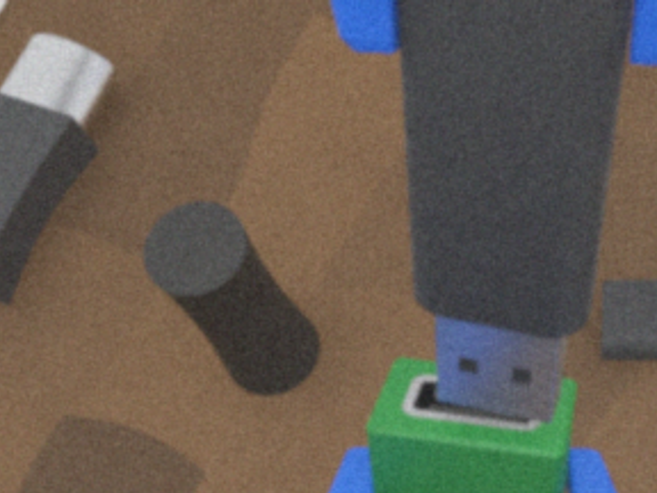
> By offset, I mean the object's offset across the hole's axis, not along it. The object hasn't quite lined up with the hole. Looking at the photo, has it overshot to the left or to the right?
It has overshot to the right.
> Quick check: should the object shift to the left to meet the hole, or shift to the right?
It should shift to the left.
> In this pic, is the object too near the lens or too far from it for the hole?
Too near
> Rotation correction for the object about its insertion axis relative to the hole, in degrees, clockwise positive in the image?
-5
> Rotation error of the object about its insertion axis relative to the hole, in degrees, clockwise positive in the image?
+5
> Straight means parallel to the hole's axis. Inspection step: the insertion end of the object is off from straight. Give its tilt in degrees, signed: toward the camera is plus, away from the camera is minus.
-6°
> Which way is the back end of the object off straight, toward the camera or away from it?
Toward the camera, by 6°.
